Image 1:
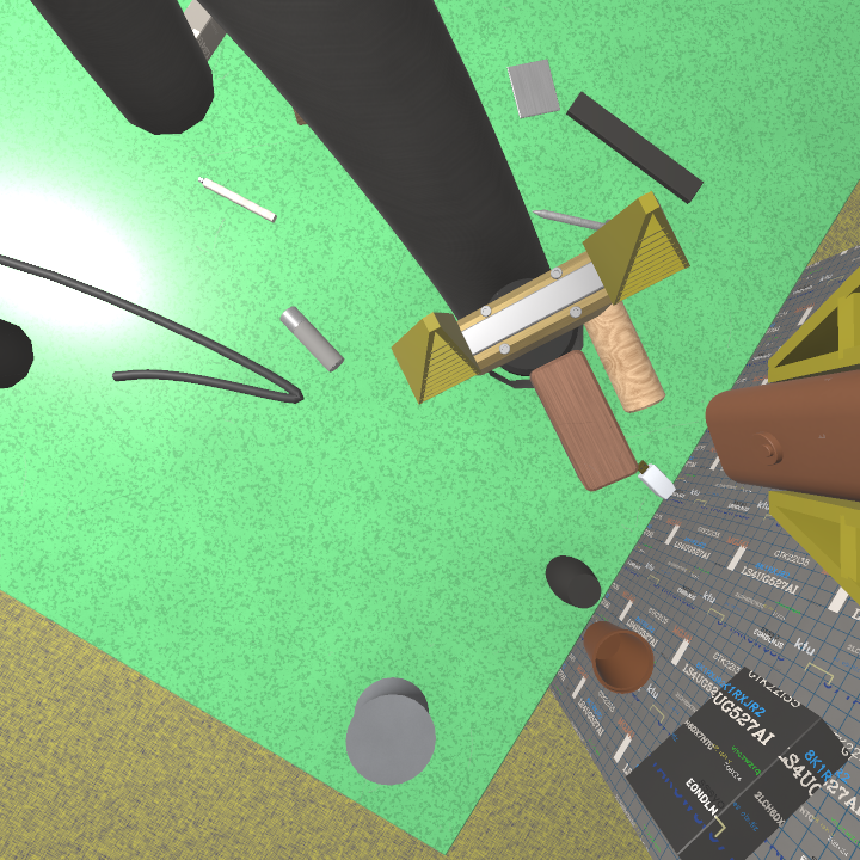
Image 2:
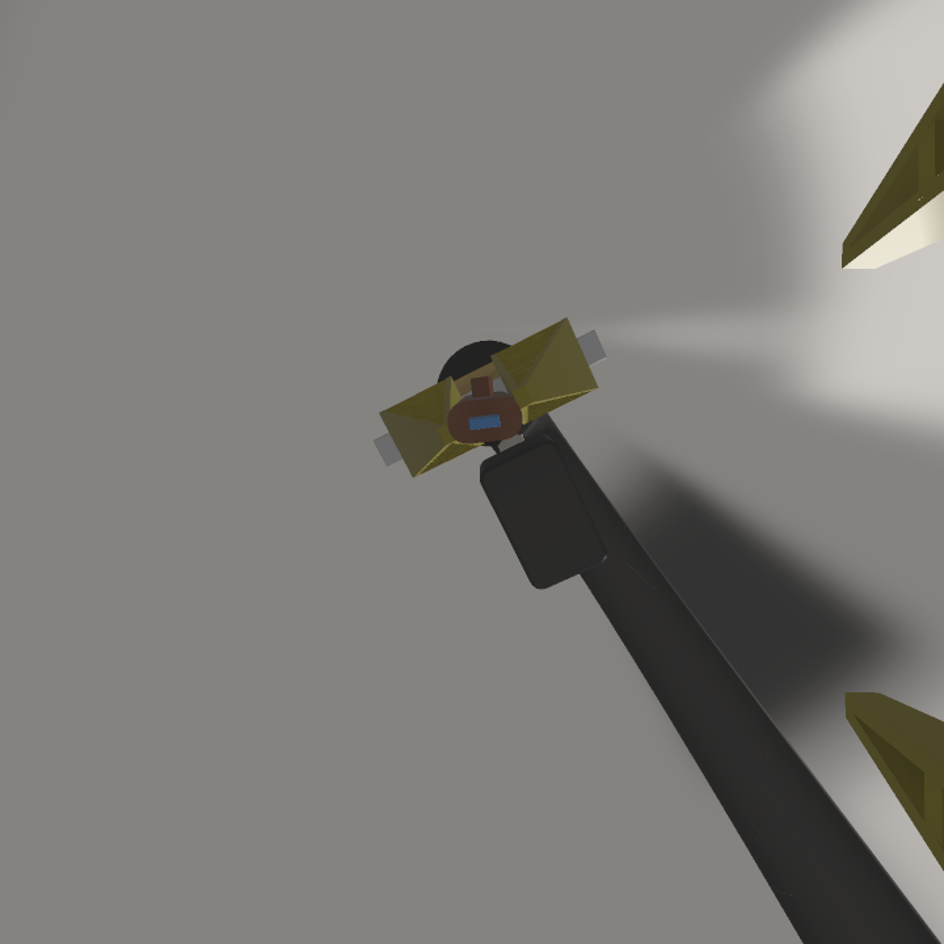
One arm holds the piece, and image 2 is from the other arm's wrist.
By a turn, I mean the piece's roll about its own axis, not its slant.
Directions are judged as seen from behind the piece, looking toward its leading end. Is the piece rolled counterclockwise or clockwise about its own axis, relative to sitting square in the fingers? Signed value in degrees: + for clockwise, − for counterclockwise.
-19
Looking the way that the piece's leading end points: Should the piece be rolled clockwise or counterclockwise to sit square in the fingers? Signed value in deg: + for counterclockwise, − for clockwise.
-19
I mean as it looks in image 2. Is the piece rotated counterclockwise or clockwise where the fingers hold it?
clockwise
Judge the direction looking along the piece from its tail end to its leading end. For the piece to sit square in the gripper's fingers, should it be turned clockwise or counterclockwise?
clockwise
